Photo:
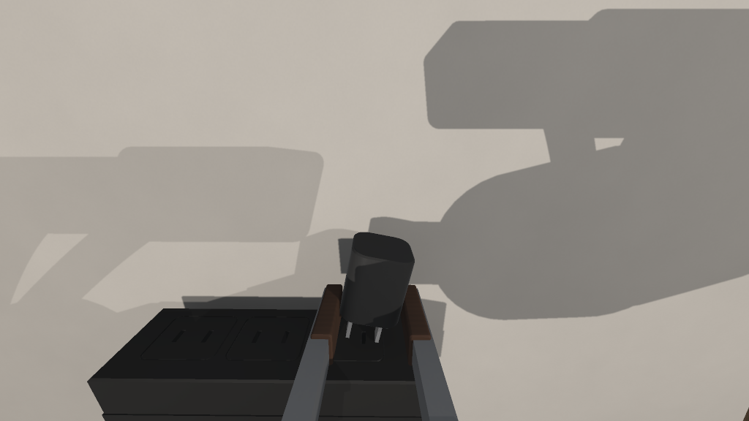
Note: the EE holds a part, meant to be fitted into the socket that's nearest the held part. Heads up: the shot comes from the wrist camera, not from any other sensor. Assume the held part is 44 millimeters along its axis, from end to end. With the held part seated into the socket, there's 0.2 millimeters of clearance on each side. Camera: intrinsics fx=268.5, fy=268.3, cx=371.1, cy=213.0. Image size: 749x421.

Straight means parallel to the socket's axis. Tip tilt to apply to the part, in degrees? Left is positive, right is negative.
-11.3°

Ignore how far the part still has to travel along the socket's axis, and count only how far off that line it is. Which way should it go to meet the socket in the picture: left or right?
Left

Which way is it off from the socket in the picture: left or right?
Right

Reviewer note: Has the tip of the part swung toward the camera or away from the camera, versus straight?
The tip has swung 2.9° toward the camera.
